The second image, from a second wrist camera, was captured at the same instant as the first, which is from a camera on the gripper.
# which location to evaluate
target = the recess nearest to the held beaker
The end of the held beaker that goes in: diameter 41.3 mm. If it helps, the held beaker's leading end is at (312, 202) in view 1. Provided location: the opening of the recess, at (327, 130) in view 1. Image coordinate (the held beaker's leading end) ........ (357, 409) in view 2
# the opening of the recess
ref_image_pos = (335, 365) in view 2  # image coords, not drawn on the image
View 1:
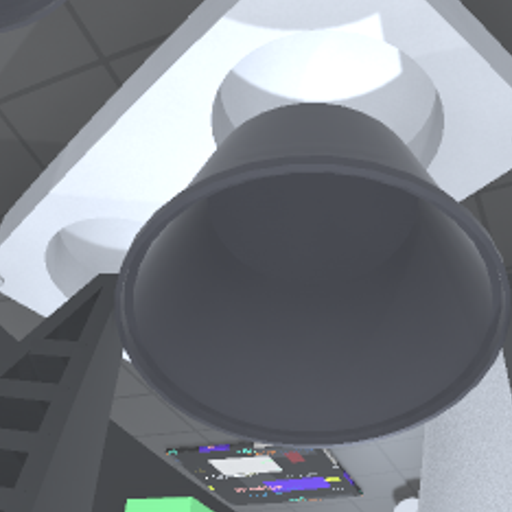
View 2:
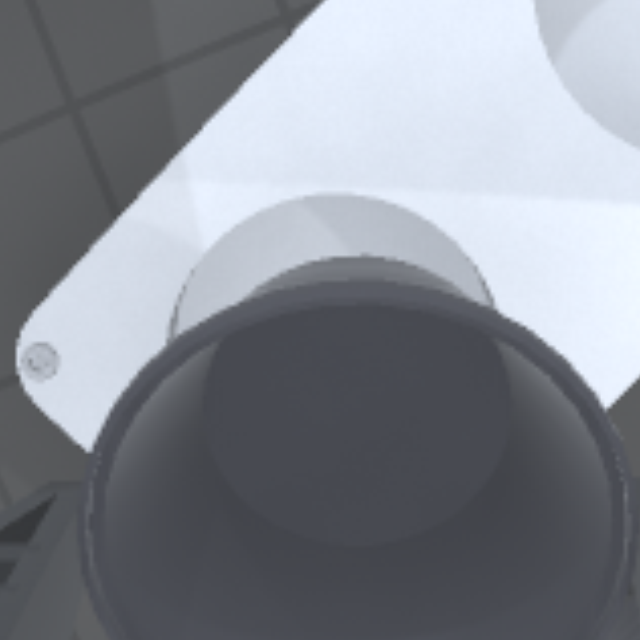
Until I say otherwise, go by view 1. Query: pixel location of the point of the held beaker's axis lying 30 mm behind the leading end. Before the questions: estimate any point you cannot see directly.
(312, 314)
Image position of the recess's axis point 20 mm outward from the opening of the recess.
(326, 197)
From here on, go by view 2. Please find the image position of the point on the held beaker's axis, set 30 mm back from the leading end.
(358, 533)
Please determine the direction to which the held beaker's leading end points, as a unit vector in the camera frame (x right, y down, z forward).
[0.00, -0.36, 0.93]
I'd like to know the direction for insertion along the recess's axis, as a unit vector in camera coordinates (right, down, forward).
[-0.02, -0.18, 0.98]
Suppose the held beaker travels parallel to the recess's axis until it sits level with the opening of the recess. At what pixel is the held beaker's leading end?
(353, 370)
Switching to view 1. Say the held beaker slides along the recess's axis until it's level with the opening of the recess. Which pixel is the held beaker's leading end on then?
(315, 126)
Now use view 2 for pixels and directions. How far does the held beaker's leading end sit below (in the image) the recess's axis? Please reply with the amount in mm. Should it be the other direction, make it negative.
1
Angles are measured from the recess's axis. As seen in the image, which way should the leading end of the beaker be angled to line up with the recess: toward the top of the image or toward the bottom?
bottom
